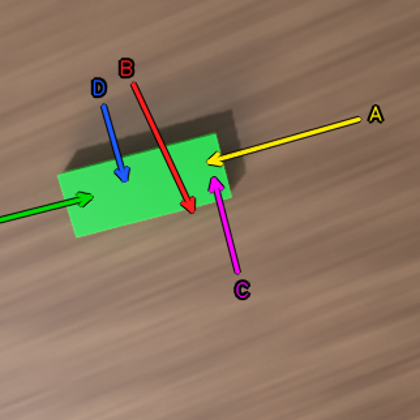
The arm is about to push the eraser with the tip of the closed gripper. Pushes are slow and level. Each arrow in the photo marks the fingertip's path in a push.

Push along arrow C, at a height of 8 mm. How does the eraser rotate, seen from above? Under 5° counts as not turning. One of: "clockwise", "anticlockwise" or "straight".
anticlockwise
